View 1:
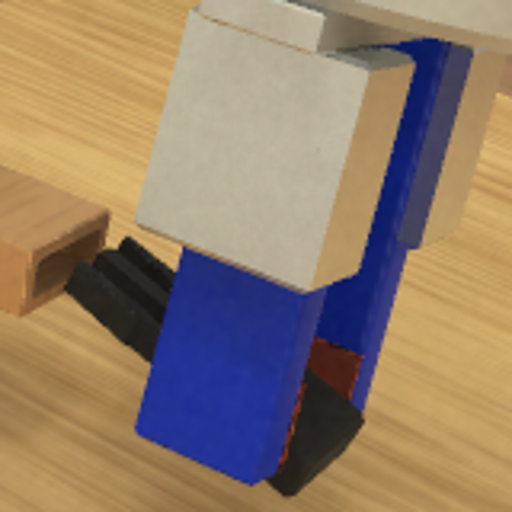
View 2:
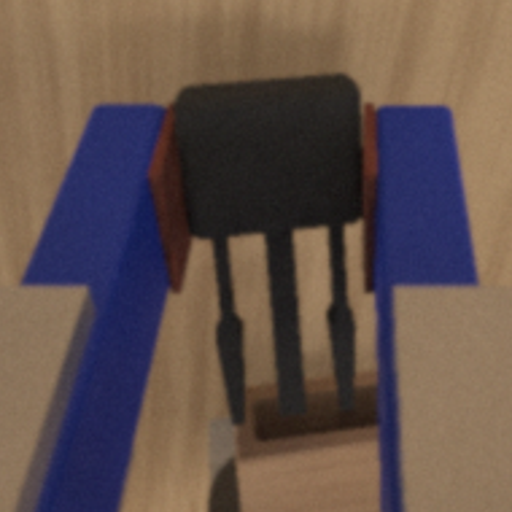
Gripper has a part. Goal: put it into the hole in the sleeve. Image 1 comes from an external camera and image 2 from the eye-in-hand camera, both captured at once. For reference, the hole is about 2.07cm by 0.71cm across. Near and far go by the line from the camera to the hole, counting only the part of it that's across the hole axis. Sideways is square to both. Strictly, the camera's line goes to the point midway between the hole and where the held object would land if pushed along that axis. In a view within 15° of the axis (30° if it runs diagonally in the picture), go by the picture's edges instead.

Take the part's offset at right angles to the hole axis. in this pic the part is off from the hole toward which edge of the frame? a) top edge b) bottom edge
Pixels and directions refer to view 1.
a
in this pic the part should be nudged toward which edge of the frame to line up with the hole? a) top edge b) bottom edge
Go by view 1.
b
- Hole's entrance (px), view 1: (67, 263)
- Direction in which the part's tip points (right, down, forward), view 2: [0.04, 0.95, 0.31]
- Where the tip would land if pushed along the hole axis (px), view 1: (80, 255)
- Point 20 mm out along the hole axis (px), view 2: (322, 326)
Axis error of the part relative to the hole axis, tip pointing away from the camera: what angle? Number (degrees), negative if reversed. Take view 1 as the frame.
-10
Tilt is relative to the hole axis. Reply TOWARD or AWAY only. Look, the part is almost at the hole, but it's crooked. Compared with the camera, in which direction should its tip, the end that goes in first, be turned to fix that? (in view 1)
AWAY
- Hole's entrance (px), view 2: (321, 411)
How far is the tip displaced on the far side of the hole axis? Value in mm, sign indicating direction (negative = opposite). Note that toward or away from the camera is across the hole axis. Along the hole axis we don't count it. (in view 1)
3.9
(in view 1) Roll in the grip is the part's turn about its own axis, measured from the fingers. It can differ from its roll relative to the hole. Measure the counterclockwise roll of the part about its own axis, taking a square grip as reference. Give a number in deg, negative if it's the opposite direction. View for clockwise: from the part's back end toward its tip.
8
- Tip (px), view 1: (96, 261)
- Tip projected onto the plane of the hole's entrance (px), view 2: (292, 416)
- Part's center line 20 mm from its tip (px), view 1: (189, 340)
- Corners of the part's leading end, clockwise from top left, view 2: (231, 399), (348, 384), (354, 410), (231, 426)
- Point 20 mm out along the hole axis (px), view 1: (172, 308)
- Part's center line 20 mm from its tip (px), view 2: (282, 284)
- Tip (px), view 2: (292, 404)
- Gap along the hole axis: 3.0 mm
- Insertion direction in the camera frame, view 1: [-0.82, -0.26, 0.50]
